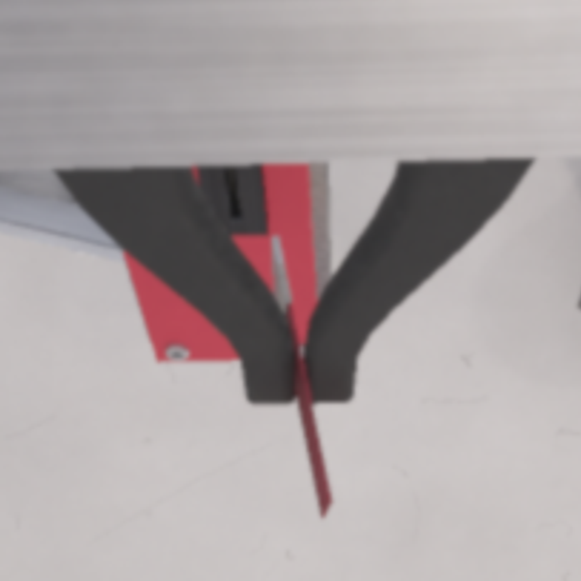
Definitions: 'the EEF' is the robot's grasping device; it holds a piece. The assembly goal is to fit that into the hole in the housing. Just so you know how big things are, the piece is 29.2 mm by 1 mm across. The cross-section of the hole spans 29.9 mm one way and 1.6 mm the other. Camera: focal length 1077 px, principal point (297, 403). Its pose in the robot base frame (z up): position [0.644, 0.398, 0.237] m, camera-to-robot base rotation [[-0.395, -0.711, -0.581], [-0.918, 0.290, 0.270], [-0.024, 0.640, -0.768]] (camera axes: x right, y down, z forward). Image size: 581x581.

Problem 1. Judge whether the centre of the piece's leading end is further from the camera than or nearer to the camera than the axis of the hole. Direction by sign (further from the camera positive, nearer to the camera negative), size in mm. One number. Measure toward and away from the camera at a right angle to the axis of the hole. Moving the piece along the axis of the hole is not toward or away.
-2.2
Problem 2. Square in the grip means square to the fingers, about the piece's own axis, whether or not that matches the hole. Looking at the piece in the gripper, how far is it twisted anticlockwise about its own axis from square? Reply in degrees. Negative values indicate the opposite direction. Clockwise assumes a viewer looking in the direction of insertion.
-1
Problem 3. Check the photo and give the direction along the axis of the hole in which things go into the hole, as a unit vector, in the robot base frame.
[0.33, -0.13, -0.94]
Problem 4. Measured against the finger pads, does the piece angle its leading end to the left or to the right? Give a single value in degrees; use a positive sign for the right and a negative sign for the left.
-10
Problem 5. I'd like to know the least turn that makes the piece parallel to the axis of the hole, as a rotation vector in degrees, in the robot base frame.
[-3, 22, -4]
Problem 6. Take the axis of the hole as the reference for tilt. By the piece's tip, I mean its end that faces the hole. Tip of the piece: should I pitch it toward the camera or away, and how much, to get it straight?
Away, 19°
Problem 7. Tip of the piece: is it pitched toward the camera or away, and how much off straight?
Toward, 19°
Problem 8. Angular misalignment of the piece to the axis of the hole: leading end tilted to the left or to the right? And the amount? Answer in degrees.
13° left
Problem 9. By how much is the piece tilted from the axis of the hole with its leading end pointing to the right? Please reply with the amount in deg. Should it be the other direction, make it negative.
-13
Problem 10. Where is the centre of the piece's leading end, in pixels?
(275, 267)
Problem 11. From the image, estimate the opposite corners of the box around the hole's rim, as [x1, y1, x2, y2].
[212, 97, 241, 220]
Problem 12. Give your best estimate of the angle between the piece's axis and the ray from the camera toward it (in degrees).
73
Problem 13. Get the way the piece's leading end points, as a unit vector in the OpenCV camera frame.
[-0.20, -0.96, 0.17]
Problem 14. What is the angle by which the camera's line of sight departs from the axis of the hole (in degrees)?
48
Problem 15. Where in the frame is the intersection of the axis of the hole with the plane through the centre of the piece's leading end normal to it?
(222, 273)
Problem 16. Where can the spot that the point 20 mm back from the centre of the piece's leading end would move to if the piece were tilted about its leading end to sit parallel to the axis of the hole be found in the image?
(273, 377)
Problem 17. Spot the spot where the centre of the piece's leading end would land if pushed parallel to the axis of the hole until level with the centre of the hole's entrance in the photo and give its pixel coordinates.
(277, 156)
